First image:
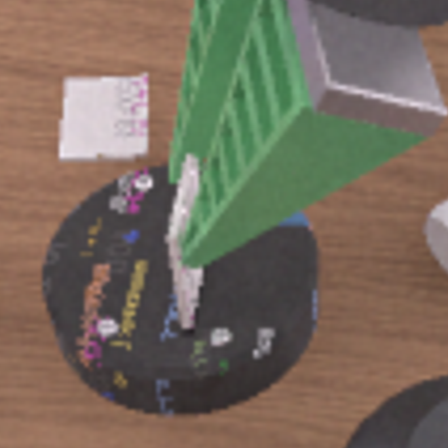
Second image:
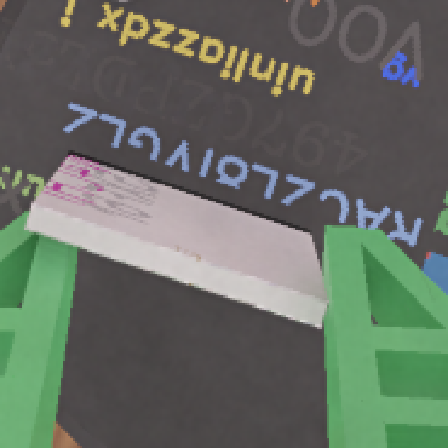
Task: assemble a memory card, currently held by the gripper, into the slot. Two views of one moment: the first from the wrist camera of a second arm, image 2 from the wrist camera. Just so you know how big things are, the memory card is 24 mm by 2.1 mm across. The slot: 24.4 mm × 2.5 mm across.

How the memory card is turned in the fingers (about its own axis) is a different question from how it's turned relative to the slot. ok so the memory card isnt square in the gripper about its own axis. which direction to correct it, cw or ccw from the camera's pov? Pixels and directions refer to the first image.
ccw
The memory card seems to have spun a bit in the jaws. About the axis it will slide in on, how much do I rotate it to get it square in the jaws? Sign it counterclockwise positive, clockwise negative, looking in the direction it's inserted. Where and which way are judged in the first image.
16°
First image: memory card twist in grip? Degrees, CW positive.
+16°
